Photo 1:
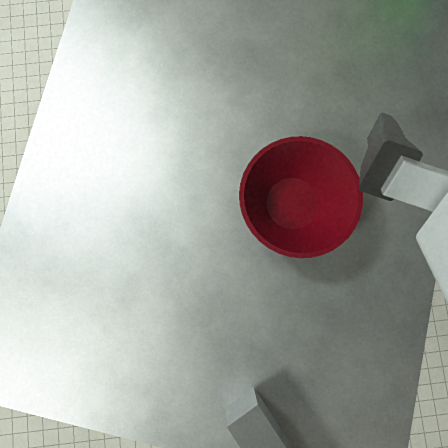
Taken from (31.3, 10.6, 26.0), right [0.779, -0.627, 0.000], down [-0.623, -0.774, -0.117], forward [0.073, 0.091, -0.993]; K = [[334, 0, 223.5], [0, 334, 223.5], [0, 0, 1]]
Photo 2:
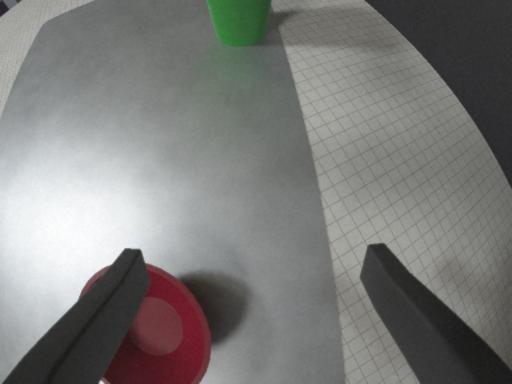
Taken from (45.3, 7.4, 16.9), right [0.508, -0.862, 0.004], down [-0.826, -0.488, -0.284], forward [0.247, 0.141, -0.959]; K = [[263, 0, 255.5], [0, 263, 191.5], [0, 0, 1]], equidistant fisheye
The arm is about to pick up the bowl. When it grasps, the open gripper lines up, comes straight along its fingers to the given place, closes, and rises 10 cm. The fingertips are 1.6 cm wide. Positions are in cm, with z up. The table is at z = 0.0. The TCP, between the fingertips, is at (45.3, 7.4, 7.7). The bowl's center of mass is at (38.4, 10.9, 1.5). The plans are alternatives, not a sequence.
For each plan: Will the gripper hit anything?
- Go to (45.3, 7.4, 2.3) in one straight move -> Yes.
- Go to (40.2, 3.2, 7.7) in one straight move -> No.
